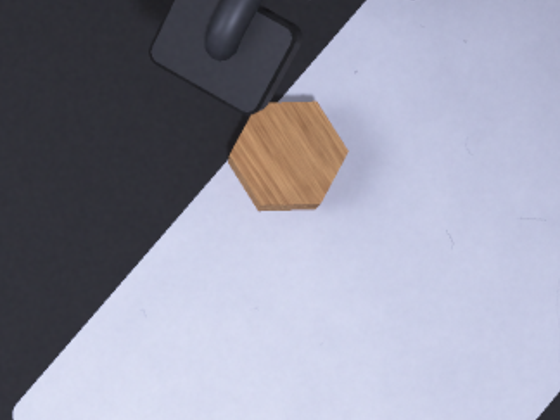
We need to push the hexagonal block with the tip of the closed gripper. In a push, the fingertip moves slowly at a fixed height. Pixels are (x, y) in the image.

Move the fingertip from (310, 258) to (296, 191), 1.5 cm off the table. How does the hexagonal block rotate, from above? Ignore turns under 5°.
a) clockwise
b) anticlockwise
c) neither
c
